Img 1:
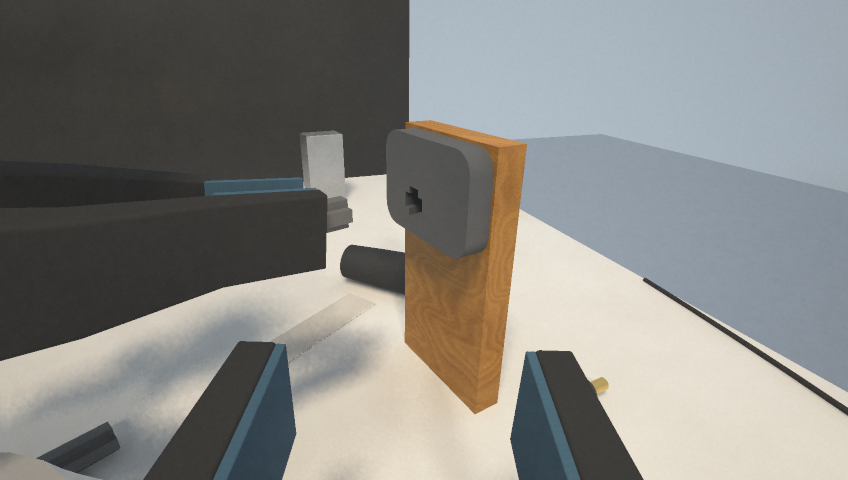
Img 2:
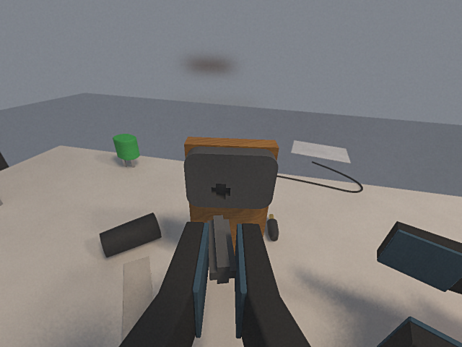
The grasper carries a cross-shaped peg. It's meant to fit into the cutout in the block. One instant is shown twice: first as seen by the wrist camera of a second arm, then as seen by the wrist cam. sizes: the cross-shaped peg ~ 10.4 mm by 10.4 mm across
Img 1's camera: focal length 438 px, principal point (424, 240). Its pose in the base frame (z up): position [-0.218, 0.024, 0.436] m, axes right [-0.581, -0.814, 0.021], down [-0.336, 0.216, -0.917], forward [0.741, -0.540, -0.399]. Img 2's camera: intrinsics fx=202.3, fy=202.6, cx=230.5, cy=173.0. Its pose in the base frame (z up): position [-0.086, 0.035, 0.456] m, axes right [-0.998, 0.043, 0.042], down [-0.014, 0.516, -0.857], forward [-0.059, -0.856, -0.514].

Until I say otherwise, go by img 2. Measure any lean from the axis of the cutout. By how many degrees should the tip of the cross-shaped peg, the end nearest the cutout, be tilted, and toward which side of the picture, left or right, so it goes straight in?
7° to the right

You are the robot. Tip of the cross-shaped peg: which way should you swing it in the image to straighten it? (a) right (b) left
a

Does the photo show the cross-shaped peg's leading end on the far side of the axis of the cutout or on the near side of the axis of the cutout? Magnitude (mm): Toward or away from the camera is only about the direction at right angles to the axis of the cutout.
Near side, 1.3 mm

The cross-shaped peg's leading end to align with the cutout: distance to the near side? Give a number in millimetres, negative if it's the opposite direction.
-1.3
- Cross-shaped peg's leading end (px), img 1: (344, 211)
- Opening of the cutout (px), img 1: (413, 202)
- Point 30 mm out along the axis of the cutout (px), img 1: (340, 216)
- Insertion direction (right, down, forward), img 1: [0.84, -0.20, 0.51]
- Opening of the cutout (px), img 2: (220, 191)
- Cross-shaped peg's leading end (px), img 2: (217, 223)
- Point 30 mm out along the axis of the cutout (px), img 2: (218, 228)
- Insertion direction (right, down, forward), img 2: [0.00, -0.51, 0.86]
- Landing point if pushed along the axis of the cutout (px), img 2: (220, 189)
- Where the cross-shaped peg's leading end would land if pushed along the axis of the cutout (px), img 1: (413, 199)

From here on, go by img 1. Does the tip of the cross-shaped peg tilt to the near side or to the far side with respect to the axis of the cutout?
Far side

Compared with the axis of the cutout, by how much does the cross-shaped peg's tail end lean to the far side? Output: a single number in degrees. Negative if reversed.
-7
